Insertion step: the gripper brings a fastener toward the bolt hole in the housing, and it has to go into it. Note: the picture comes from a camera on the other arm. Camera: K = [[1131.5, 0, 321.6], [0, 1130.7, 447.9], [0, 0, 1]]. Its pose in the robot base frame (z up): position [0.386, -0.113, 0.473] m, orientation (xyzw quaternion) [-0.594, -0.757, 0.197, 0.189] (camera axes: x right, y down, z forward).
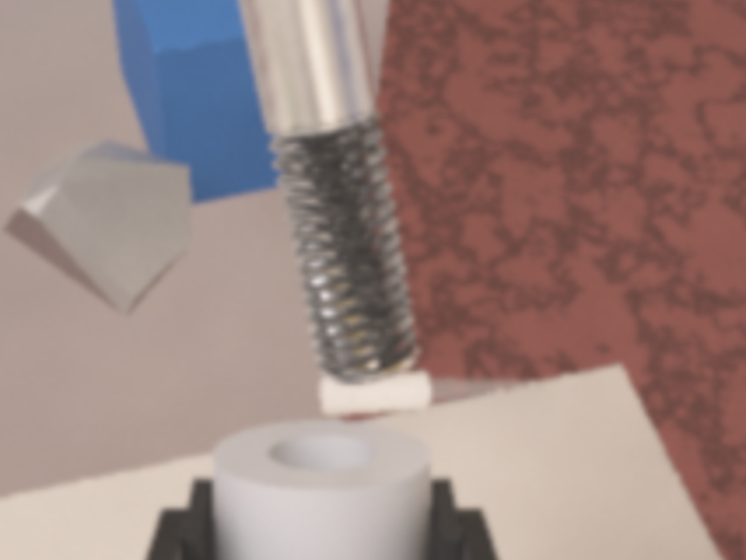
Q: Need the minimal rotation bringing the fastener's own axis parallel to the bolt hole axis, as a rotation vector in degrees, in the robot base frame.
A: [-6, -11, -8]
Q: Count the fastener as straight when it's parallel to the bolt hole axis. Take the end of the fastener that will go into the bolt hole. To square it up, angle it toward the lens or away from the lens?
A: Toward the lens
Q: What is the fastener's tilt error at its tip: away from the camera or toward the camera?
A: The tip is off by 10° away from the camera.
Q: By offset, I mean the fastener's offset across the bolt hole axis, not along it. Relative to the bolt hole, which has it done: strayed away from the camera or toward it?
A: toward
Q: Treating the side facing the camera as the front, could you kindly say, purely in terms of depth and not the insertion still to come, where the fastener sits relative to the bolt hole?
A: In front of it
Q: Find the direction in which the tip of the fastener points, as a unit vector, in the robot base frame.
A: [0.43, 0.34, -0.84]
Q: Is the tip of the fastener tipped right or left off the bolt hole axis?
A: right
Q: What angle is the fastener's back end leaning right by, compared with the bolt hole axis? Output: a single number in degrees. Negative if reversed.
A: -11
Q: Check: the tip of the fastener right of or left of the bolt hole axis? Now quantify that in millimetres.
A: right, 5.4 mm
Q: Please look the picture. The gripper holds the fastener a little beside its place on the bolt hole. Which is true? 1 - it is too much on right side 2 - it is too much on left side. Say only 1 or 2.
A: 1
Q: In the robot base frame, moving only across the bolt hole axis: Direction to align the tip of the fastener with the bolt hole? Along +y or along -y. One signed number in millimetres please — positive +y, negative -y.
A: -5.9
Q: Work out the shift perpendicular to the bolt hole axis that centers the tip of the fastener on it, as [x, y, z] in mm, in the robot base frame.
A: [-2.7, -5.9, -3.6]
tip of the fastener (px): [368, 363]
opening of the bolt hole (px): [322, 452]
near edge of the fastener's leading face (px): [370, 384]
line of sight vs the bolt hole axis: 71°
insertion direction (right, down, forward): [0.00, 0.95, 0.32]
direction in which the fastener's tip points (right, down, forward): [0.19, 0.86, 0.47]
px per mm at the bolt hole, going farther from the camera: 2.6
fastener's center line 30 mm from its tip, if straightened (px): [371, 89]
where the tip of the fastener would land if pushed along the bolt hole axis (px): [366, 465]
